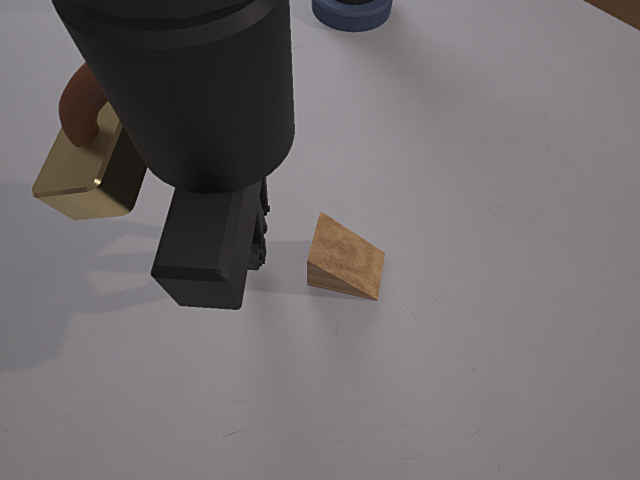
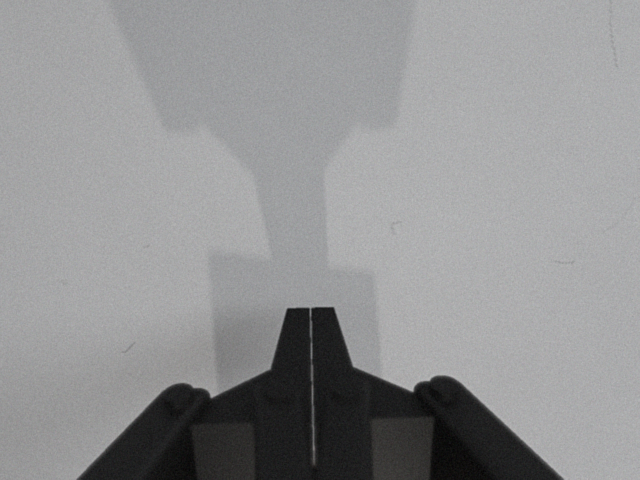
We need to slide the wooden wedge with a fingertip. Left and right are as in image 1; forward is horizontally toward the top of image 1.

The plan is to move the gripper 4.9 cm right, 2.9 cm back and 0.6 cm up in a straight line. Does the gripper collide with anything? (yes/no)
yes
